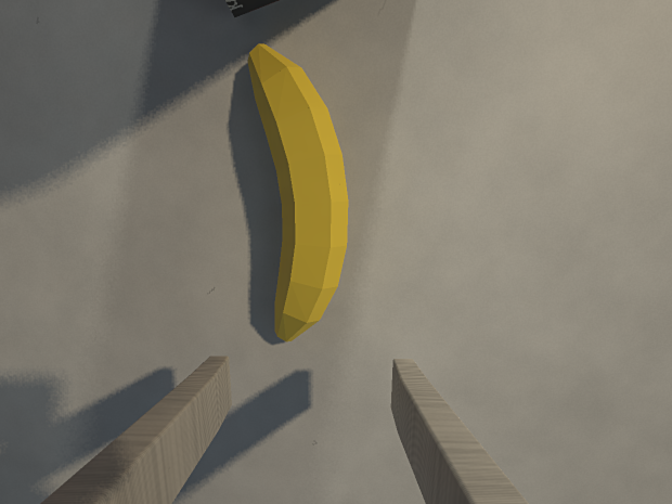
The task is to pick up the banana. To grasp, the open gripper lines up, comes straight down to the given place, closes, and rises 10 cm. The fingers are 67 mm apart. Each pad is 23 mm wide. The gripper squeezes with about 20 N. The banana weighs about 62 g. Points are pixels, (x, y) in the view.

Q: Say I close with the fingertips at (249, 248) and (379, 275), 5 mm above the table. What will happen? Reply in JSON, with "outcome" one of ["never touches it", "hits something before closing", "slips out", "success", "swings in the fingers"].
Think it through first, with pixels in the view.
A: Way in: clear.
The fingers overlap it by 22 mm from their tips.
Width at the pads: 30 mm
Once gripped, the pads press on it head-on.
Weight: about 62 g
Center of mass: (304, 203), 28 mm horizontally from the middle of where it's gripped
The pads can hold that.
Answer: {"outcome": "success"}
